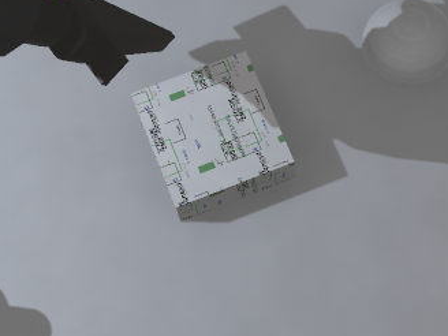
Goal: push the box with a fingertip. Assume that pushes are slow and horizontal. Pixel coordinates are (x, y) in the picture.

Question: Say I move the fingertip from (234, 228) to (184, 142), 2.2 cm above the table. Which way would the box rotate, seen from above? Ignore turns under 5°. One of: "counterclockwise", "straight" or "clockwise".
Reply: clockwise
